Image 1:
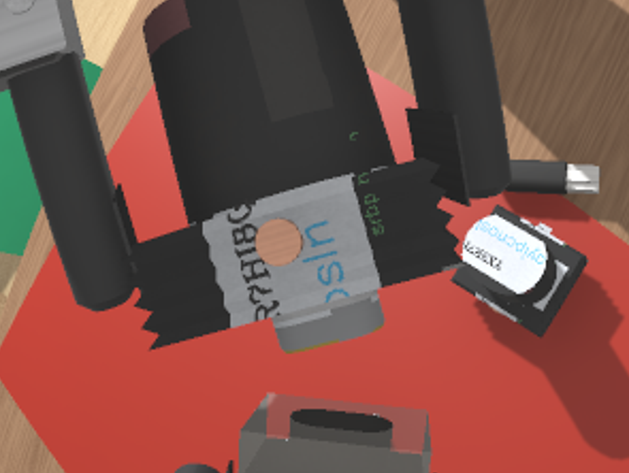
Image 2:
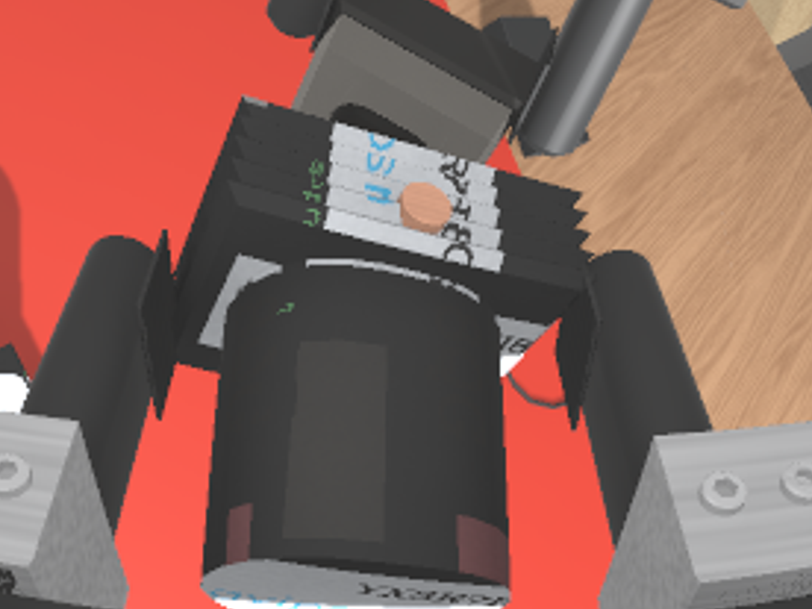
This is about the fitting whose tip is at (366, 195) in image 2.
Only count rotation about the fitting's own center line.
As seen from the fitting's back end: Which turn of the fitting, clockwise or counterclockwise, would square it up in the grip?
Counterclockwise
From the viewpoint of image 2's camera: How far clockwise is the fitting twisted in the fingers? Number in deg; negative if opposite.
20.2
